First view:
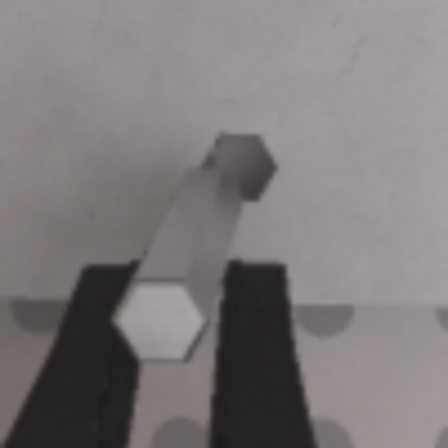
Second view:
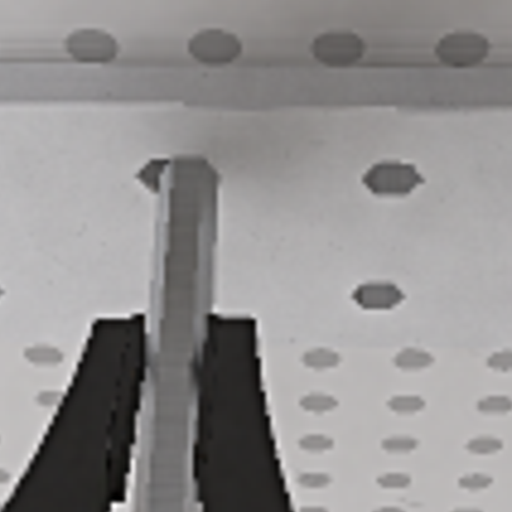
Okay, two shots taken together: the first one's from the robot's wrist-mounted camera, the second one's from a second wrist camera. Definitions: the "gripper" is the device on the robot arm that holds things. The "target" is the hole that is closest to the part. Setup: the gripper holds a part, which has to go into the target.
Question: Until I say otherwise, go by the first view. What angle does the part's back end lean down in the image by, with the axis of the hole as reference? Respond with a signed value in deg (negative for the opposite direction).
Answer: 11
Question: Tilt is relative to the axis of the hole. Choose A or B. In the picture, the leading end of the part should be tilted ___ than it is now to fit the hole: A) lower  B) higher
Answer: A
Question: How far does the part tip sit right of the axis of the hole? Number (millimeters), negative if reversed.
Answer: -3.0
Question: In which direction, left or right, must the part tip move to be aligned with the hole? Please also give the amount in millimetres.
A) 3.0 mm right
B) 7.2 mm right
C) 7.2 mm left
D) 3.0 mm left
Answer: A
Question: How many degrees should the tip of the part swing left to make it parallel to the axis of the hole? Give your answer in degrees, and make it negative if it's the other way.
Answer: 0
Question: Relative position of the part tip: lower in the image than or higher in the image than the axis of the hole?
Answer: Lower
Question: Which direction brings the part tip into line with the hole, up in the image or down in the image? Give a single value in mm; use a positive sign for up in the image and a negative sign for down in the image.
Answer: 3.2
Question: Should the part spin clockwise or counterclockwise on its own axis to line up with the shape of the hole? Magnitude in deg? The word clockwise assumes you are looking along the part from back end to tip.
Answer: Clockwise, 1°
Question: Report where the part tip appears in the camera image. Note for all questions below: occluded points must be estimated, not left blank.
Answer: (207, 199)
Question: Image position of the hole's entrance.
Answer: (238, 167)
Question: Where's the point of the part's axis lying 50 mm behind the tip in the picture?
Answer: (164, 311)
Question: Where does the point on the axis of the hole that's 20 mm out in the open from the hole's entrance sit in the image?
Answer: (230, 159)
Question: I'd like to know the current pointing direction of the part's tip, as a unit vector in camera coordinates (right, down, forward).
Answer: [0.03, -0.16, 0.99]
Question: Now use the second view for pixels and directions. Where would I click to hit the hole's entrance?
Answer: (167, 176)
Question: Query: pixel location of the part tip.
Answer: (189, 173)
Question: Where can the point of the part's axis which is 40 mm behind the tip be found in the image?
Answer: (173, 432)
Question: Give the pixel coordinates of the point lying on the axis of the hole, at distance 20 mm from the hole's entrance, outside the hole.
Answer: (158, 312)
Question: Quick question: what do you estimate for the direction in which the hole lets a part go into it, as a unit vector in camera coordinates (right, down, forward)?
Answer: [0.02, -0.83, 0.56]
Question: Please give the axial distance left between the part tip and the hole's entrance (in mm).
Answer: 1.9 mm
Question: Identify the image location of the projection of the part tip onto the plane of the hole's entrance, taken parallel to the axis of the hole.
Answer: (189, 161)
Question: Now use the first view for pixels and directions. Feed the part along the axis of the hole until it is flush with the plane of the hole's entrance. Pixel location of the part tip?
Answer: (208, 199)
